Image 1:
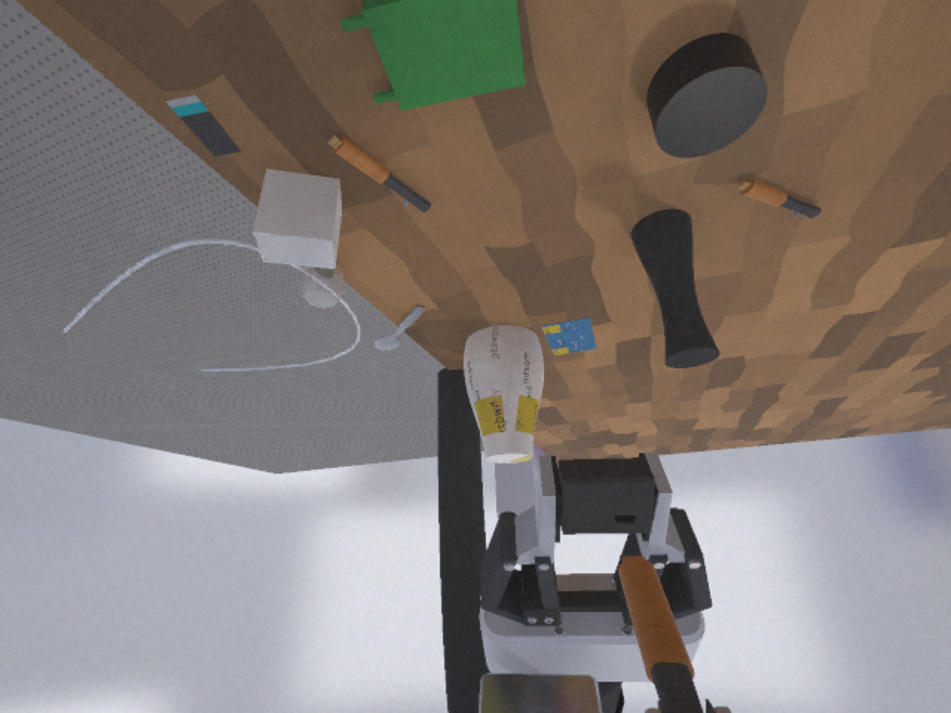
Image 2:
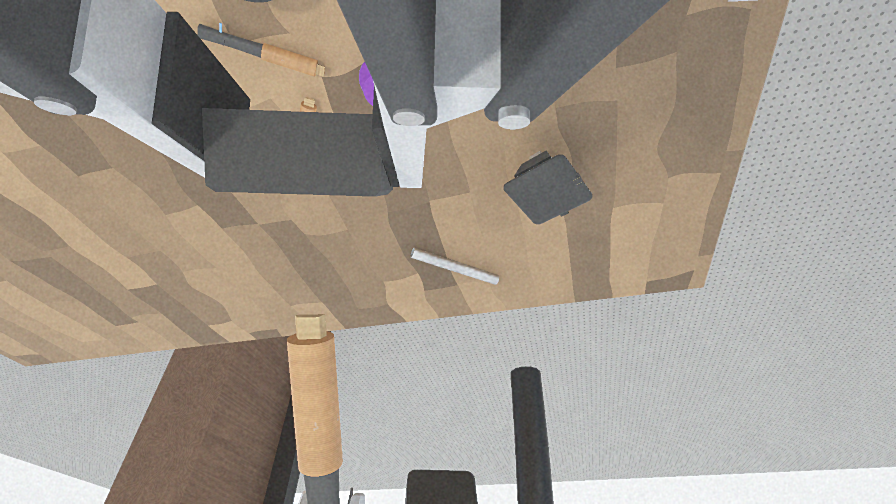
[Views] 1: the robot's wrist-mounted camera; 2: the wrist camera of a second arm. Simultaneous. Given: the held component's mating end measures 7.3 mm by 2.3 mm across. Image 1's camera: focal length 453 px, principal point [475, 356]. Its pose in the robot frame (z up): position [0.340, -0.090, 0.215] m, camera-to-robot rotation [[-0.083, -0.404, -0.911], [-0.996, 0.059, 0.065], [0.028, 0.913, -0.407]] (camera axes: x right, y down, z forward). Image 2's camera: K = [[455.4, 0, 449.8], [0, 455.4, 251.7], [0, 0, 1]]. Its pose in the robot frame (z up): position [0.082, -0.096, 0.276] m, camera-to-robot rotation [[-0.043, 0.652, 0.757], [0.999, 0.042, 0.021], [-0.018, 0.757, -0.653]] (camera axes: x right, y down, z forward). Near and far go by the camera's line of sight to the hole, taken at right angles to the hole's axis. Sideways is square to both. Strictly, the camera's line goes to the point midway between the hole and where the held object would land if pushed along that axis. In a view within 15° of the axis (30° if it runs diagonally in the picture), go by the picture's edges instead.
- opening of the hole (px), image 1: [625, 519]
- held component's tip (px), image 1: [632, 559]
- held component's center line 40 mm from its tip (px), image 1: [670, 673]
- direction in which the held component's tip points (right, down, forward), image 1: [0.11, -0.25, 0.96]
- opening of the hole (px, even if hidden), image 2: [273, 192]
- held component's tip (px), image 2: [308, 315]
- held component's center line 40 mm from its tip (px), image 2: [320, 464]
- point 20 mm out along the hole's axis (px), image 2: [276, 283]
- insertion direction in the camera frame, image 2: [0.03, -0.99, -0.14]
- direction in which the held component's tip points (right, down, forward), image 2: [-0.02, -0.98, -0.19]
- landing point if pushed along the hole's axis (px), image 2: [307, 193]
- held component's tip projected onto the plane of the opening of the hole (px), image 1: [612, 504]
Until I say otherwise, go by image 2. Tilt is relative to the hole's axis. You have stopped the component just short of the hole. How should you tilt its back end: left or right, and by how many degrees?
Left, 4°
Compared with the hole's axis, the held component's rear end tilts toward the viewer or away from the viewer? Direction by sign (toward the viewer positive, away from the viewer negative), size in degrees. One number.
-2
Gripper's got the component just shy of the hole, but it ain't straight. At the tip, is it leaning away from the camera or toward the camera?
Toward
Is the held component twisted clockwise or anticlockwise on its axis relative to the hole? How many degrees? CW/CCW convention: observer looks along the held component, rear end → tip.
0°
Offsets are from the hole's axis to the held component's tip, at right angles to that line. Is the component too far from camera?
Yes
